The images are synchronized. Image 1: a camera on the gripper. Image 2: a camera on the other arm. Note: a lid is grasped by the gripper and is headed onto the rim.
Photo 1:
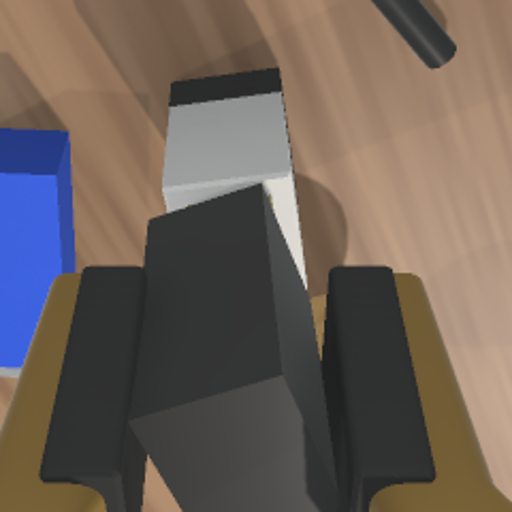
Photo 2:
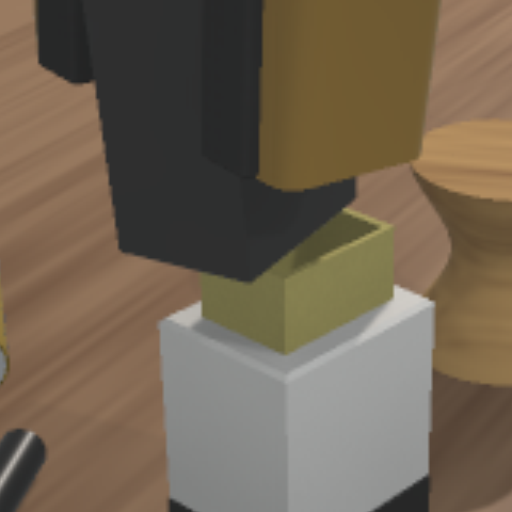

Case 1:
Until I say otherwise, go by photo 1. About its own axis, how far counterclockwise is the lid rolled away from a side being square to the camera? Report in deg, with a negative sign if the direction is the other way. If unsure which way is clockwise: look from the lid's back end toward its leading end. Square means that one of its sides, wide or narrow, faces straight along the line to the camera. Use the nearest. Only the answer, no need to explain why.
18
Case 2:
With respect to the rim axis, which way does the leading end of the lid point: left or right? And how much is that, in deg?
1° left
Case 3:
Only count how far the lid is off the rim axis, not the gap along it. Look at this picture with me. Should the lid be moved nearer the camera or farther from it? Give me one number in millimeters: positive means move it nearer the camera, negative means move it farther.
-8.0 mm
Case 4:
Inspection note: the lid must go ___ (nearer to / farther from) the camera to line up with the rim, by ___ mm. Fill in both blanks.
Farther from, 8.0 mm
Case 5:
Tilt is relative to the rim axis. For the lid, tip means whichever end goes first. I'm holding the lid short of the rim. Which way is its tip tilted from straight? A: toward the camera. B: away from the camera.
B
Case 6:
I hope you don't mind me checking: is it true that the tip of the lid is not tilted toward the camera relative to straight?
Yes
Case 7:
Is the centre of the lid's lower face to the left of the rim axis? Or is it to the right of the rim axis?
left
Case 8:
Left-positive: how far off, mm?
0.9 mm
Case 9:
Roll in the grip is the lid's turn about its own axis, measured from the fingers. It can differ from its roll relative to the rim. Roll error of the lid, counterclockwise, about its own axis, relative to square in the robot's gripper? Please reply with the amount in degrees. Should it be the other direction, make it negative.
20
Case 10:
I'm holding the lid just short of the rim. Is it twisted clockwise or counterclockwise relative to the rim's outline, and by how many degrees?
Counterclockwise, 12 degrees.
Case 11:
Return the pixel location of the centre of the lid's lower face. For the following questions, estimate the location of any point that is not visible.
(231, 258)
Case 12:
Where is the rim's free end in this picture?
(238, 284)
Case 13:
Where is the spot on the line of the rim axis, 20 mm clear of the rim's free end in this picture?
(241, 398)
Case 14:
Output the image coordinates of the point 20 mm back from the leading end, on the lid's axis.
(236, 368)
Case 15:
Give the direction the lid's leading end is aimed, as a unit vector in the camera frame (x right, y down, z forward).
[-0.03, -0.46, 0.88]
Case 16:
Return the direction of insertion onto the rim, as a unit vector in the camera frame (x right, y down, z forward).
[-0.02, -0.52, 0.85]
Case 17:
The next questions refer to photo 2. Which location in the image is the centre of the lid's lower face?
(241, 226)
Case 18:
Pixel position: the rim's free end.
(297, 234)
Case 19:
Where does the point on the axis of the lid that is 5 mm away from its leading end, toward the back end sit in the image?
(237, 181)
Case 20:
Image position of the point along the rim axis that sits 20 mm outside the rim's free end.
(295, 52)
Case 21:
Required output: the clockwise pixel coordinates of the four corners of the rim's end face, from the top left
(198, 242), (310, 193), (394, 226), (284, 279)
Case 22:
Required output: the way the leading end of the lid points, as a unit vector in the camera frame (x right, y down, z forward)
[0.03, 0.83, 0.55]
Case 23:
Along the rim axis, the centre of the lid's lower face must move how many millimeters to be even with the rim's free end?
3.6 mm
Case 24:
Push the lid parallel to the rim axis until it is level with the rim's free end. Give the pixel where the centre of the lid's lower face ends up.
(242, 258)
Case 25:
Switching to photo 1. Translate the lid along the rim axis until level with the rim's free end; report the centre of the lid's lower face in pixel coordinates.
(231, 241)
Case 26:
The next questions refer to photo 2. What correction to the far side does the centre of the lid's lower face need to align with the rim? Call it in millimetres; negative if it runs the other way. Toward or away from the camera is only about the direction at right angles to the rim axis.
5.6
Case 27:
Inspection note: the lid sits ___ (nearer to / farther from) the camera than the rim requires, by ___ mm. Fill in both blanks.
Nearer to, 5.6 mm
